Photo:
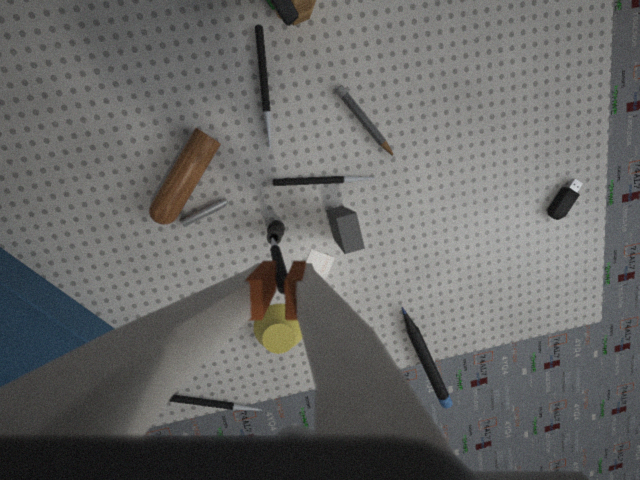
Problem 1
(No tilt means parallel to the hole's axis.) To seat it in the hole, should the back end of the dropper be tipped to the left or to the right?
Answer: left
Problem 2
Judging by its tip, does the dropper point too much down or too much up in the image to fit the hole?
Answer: up
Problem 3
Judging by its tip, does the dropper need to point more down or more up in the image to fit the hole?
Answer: down
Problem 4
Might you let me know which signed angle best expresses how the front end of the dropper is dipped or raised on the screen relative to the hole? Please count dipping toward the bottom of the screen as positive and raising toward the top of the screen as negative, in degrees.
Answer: -2.8°
